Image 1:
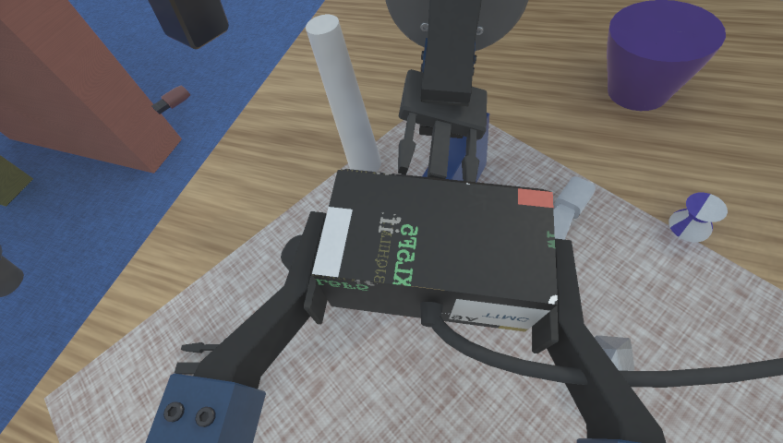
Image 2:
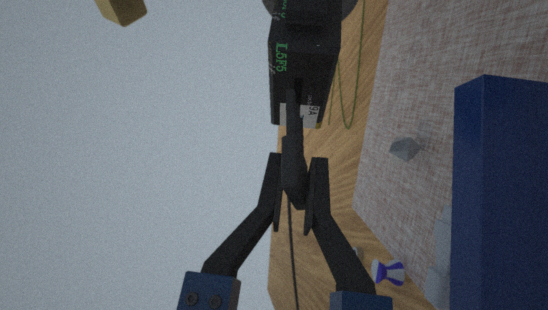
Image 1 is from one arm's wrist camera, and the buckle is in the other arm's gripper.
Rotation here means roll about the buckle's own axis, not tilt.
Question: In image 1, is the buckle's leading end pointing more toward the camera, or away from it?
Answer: Toward
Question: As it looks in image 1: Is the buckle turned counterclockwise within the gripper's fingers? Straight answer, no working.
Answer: No
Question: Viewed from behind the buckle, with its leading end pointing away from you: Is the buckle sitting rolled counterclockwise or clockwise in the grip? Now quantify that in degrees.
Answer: 13 deg counterclockwise
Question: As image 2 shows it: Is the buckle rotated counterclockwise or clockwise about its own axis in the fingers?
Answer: Counterclockwise
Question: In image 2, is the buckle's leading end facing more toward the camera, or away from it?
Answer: Away
